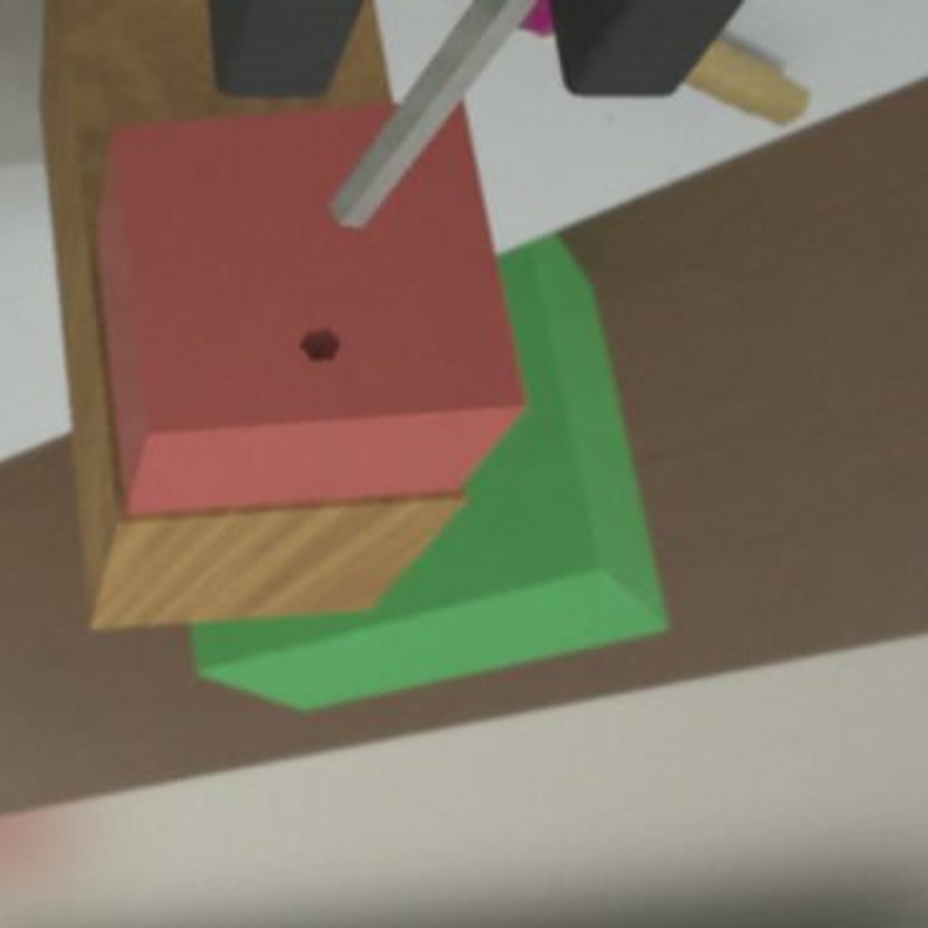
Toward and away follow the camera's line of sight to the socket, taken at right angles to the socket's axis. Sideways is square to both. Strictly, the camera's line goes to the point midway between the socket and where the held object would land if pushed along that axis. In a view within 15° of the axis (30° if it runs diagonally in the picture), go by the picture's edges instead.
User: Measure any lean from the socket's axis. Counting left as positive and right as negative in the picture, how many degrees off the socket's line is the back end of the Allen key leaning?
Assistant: -9°
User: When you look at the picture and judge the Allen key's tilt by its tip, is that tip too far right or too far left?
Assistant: The tip is too far left.
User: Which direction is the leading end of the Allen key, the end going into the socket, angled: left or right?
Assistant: left
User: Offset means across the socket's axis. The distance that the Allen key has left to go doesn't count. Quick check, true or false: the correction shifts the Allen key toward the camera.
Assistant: True
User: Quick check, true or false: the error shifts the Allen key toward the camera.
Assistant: False
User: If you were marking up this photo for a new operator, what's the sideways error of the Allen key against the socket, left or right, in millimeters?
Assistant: Left, 3.5 mm
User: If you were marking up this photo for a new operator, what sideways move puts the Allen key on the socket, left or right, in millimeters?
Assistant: Right, 3.5 mm
